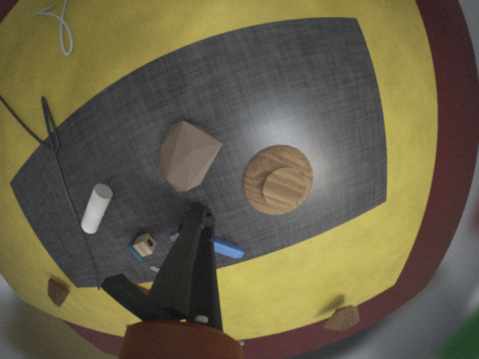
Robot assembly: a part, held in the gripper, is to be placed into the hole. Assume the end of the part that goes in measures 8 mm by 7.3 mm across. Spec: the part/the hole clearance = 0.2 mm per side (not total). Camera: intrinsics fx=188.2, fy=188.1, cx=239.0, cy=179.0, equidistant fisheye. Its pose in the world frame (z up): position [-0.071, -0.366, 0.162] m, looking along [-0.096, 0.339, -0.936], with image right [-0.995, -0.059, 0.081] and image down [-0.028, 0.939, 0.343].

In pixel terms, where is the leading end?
(171, 237)
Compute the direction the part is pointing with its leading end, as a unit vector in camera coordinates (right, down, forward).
[-0.89, 0.46, 0.03]
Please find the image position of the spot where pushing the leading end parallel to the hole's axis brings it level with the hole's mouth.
(150, 245)
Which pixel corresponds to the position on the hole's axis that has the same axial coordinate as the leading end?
(170, 234)
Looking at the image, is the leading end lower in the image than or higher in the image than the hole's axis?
Lower
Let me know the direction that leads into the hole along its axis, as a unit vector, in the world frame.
[0.87, 0.49, 0.00]
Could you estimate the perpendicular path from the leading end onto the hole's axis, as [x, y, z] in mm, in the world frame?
[1.2, -2.1, -2.1]
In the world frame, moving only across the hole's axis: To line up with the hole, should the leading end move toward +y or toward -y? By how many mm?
2.1 mm -y
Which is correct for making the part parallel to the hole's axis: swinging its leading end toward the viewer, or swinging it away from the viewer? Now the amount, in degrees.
3° away
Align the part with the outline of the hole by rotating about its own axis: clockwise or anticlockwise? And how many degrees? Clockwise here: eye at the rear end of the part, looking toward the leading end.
Unclear from this view: probably between 40° clockwise and 14° anticlockwise. A closer look or another angle would help.
